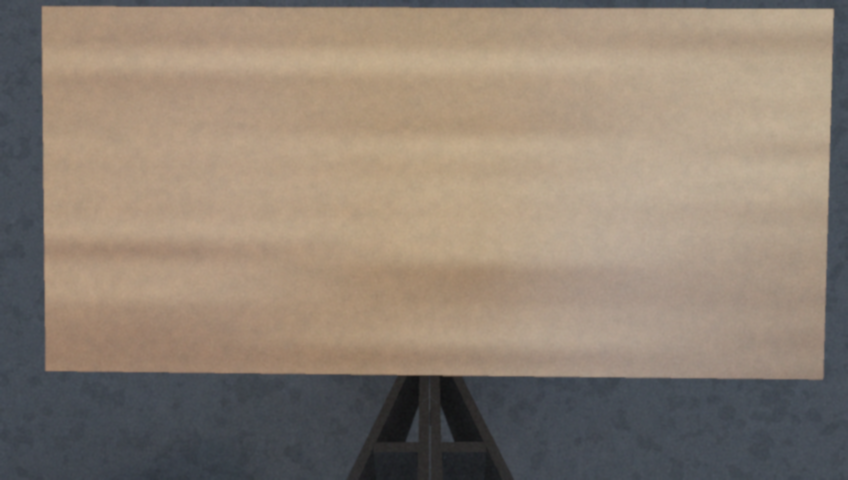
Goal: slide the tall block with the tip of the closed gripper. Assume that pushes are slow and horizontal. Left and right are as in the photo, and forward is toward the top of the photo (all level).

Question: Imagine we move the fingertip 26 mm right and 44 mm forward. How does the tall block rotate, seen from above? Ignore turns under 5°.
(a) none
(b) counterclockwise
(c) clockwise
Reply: b

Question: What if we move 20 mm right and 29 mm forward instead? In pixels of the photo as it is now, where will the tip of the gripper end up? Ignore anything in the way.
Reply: (519, 243)

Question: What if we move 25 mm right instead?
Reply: (540, 372)
